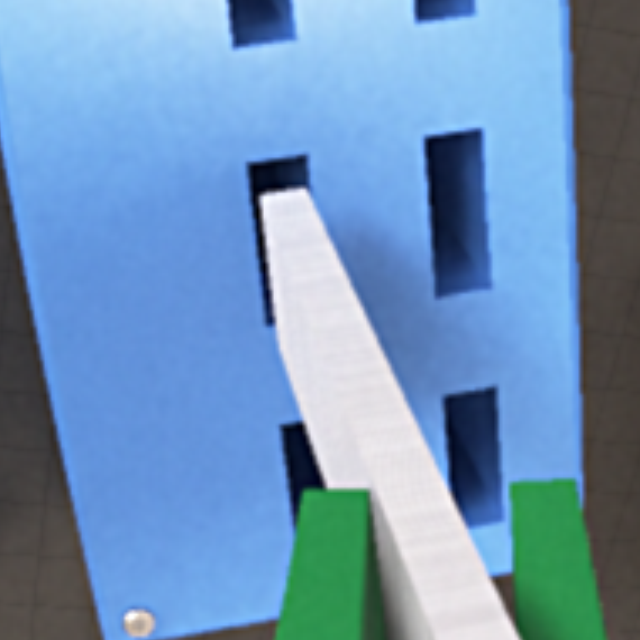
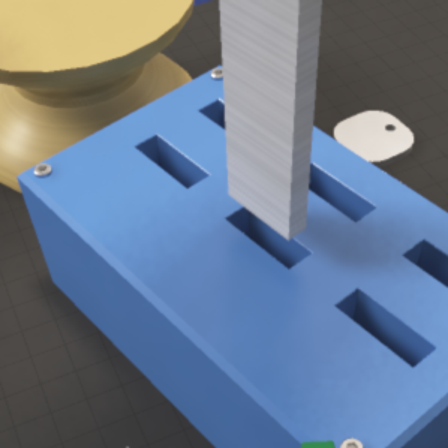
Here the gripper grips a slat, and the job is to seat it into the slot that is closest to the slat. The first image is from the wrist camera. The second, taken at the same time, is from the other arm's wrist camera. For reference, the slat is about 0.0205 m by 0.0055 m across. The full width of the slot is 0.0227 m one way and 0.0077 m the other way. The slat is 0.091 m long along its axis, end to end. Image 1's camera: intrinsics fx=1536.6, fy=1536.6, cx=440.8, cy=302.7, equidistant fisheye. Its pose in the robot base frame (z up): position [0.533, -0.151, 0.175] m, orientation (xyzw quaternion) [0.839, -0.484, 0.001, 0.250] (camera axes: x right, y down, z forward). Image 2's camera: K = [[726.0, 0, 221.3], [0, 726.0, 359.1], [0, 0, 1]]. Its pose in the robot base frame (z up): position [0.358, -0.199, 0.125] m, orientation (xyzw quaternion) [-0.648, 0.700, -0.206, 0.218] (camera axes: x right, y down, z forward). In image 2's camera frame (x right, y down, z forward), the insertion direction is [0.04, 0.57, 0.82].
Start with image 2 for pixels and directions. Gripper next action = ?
It's lined up and straight, so slide it straight in.
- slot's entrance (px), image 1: (286, 242)
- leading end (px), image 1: (291, 269)
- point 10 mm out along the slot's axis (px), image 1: (299, 274)
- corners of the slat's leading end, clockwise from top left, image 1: (260, 194), (305, 187), (322, 339), (279, 347)
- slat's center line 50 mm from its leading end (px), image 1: (375, 480)
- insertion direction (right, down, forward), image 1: [-0.24, -0.42, 0.87]
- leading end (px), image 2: (266, 211)
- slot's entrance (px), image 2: (267, 235)
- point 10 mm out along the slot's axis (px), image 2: (268, 204)
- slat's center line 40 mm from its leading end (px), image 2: (267, 54)
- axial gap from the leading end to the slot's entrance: 8 mm
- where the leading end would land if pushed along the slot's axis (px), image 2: (265, 236)
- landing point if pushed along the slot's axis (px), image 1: (281, 243)
